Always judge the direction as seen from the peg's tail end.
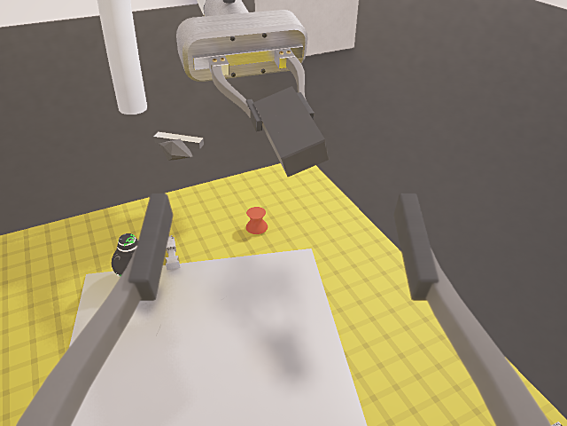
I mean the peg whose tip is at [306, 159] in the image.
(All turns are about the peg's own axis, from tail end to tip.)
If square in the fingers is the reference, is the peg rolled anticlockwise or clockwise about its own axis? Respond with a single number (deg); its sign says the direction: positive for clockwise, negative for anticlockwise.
18
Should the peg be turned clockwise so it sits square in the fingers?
no
